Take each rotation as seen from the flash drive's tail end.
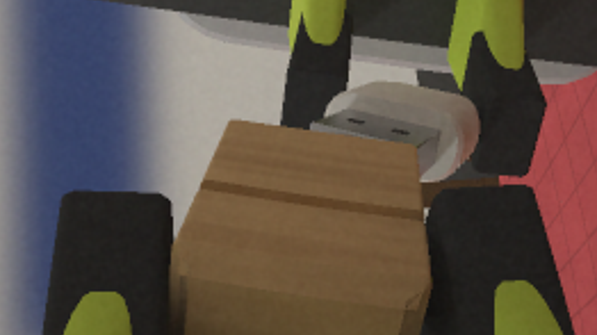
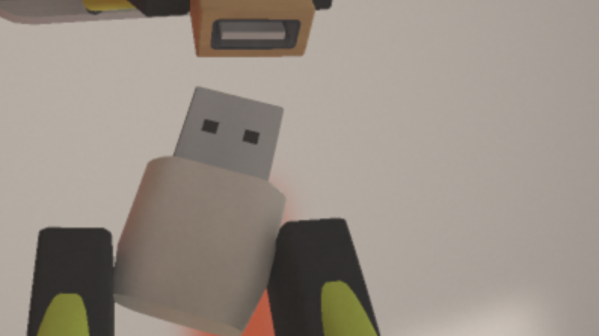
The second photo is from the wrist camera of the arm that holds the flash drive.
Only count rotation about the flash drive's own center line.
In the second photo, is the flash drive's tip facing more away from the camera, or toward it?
away
